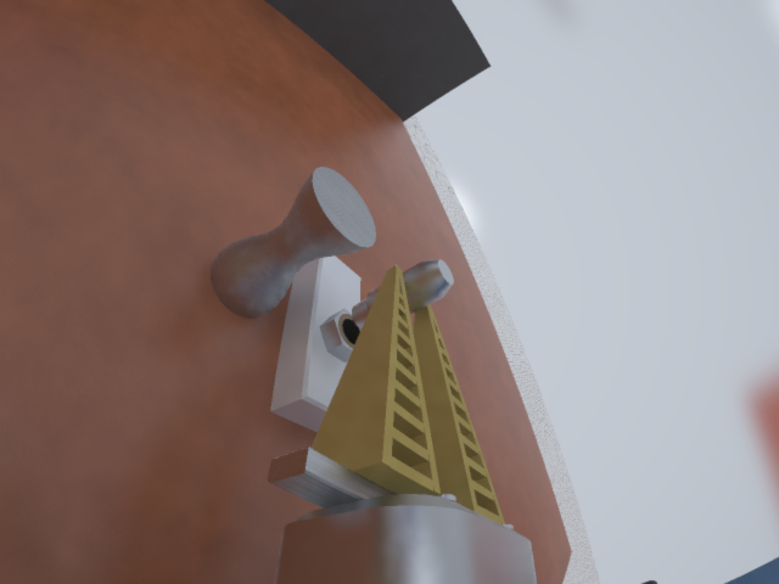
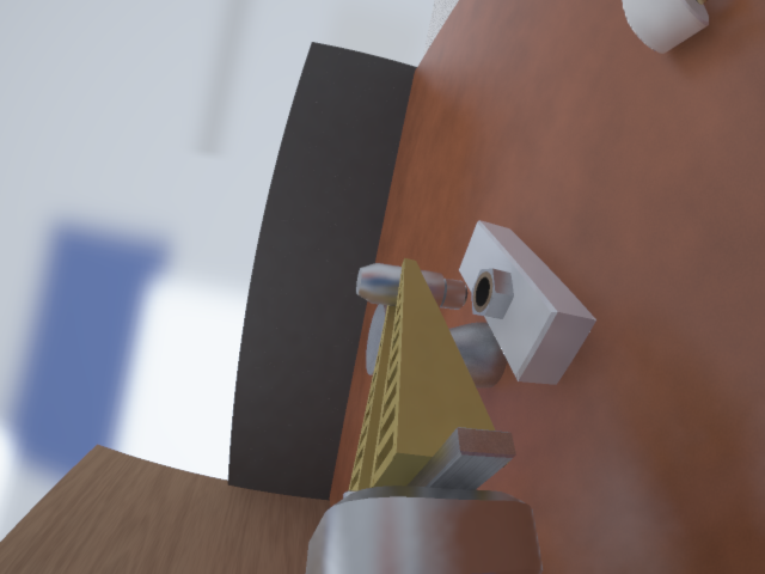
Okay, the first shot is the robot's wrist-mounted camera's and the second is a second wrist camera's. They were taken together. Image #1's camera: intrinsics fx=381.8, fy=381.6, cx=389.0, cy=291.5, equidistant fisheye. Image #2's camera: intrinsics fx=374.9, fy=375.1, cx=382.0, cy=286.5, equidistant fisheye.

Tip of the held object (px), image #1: [358, 319]
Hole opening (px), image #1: [352, 331]
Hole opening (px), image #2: [482, 291]
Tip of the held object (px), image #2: [463, 295]
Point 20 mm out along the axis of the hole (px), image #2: [445, 284]
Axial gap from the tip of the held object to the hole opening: 8.5 mm
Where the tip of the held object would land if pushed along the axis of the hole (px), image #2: [478, 298]
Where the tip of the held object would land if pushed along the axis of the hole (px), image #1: [346, 326]
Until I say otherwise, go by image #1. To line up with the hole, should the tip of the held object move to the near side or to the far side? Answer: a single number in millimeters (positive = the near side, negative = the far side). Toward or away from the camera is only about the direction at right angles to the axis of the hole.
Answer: -2.5
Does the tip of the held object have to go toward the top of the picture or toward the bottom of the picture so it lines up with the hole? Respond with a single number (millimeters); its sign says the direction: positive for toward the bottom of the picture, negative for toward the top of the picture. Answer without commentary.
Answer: 4.1
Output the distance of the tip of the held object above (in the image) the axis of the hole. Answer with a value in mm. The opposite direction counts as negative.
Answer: 4.1
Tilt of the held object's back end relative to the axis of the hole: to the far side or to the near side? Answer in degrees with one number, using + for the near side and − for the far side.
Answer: 3
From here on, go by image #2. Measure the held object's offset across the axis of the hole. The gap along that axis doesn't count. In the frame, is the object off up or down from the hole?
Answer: down
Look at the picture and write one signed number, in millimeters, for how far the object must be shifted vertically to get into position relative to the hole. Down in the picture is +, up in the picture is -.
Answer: -3.8 mm
